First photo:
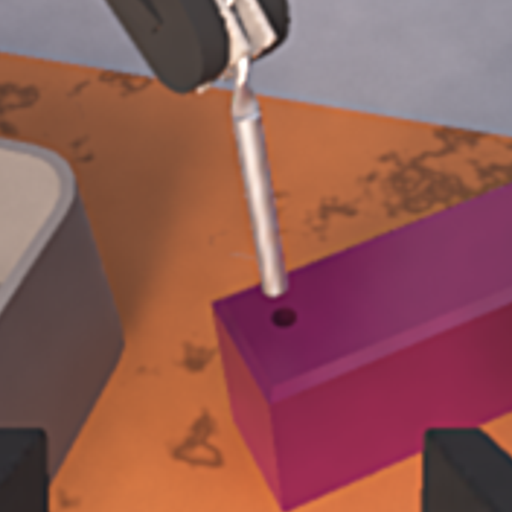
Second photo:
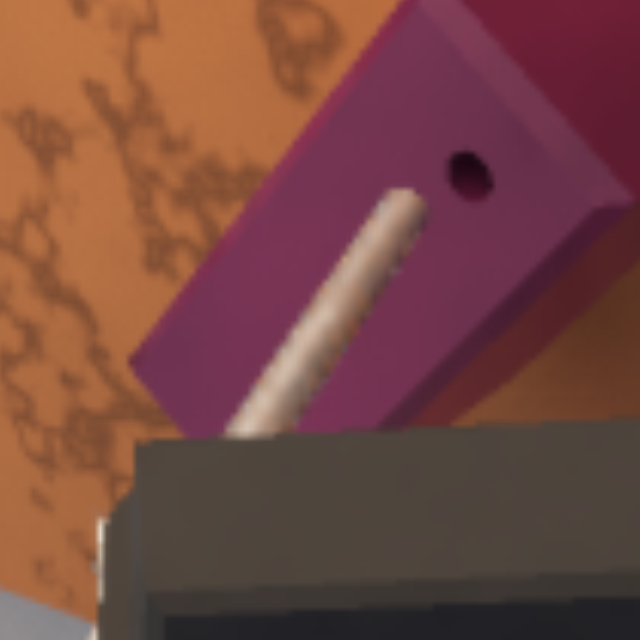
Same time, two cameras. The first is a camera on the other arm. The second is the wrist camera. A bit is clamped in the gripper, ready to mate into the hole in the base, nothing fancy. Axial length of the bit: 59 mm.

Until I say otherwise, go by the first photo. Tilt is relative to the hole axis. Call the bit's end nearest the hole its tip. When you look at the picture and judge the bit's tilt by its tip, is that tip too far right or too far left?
The tip is too far right.
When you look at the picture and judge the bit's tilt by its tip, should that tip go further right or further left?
The tip should go further left.
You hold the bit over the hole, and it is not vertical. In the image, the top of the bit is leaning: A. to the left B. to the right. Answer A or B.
A
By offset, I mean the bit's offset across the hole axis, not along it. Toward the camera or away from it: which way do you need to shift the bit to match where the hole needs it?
Away
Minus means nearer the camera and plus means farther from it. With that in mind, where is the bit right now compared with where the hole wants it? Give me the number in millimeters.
-1 mm
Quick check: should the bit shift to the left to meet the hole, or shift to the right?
It should shift to the right.
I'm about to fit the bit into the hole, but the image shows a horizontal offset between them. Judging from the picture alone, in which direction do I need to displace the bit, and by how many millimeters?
Right, 1 mm.
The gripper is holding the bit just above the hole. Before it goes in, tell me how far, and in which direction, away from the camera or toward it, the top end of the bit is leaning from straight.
18 degrees, away from the camera
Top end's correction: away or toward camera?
toward
